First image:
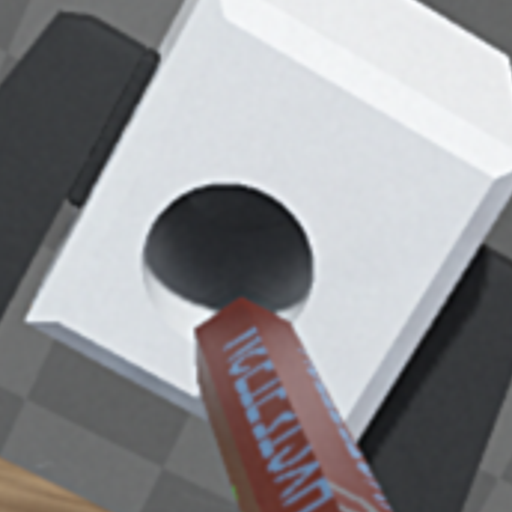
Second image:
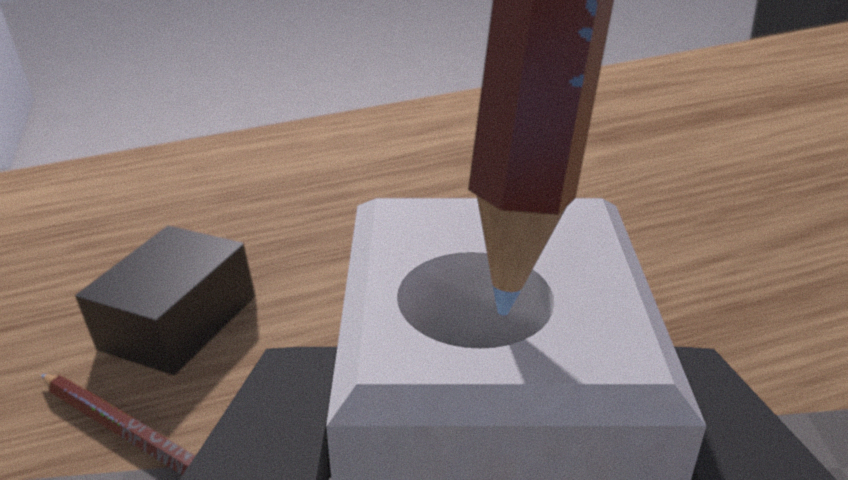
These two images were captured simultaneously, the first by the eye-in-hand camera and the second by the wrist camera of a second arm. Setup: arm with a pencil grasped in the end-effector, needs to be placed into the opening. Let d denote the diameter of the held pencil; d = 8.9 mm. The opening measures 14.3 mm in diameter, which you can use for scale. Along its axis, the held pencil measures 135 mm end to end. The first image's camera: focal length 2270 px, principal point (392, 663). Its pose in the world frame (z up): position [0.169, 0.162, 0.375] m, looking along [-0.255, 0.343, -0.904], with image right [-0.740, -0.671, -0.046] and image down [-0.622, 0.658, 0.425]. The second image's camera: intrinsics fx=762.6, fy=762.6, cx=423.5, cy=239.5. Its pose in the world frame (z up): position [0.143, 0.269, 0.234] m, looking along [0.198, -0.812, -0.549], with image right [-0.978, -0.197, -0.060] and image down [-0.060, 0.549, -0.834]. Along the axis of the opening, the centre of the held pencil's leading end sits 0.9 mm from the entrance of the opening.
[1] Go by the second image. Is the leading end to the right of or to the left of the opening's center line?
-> Right
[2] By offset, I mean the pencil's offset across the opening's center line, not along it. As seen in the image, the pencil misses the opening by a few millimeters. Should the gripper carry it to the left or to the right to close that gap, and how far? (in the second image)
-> To the left, 3 mm
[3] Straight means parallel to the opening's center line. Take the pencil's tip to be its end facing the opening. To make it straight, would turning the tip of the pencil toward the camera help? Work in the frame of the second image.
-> No
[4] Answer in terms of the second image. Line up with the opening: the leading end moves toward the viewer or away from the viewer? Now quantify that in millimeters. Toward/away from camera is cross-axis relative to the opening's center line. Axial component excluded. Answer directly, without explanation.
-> Away, 3 mm
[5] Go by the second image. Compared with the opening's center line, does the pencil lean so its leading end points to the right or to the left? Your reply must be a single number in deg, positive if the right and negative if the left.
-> -5
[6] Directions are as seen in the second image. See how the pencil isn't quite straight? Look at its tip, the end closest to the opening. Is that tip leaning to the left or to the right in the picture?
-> Left
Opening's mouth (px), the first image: (227, 267)
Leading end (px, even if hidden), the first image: (229, 319)
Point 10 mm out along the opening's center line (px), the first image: (220, 305)
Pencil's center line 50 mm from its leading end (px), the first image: (309, 505)
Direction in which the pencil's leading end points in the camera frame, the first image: [-0.17, -0.37, 0.91]
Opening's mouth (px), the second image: (475, 296)
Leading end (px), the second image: (502, 312)
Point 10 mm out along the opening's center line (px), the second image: (479, 201)
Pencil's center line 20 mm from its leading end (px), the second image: (539, 84)
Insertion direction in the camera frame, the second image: [0.00, 0.84, 0.55]
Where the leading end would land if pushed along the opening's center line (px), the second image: (502, 320)
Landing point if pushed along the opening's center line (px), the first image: (230, 315)
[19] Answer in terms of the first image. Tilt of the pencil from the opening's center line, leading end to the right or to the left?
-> Left
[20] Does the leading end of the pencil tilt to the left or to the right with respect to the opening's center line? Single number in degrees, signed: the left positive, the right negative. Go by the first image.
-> +8
